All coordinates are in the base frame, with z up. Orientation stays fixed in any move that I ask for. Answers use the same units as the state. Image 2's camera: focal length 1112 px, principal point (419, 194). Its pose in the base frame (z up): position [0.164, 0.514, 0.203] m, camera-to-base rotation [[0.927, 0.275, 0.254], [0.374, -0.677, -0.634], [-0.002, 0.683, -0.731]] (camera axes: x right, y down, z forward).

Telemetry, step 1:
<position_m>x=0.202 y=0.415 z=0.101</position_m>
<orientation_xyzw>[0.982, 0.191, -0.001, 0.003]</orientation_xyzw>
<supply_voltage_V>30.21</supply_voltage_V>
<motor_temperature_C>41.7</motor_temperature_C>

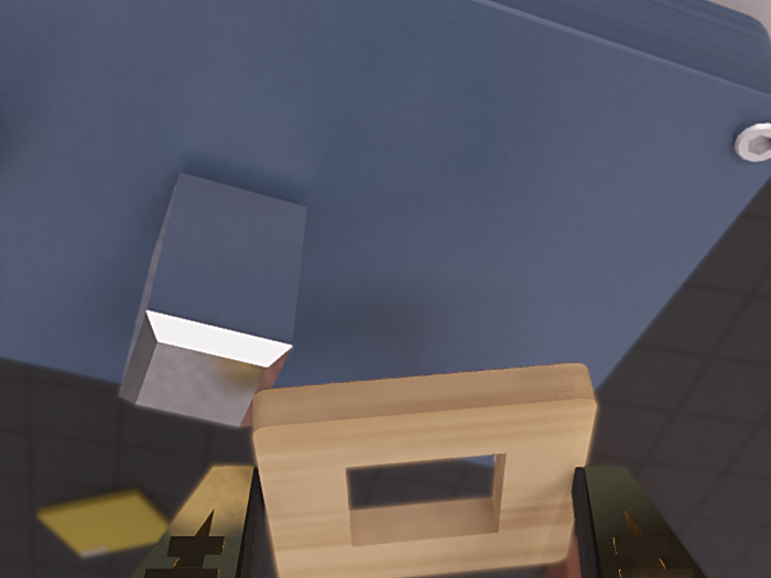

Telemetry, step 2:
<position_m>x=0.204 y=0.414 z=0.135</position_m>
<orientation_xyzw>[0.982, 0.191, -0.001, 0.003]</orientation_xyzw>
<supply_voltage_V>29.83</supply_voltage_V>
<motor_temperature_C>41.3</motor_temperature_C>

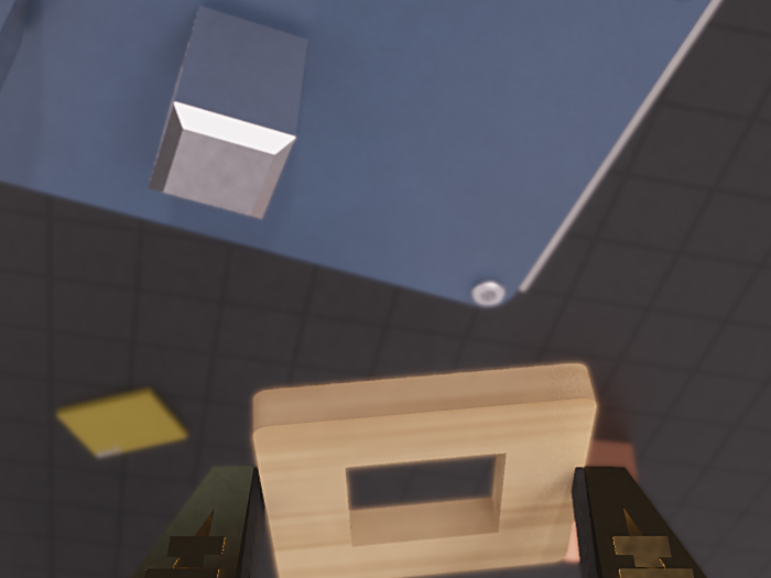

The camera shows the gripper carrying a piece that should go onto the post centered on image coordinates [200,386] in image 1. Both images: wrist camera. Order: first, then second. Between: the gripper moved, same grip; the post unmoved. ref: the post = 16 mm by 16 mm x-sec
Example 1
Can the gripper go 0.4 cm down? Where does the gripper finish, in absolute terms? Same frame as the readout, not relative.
x=0.204 y=0.414 z=0.131
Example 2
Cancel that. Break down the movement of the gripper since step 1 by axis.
x=0.002 y=-0.001 z=0.034
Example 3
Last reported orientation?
[0.982, 0.191, -0.001, 0.003]
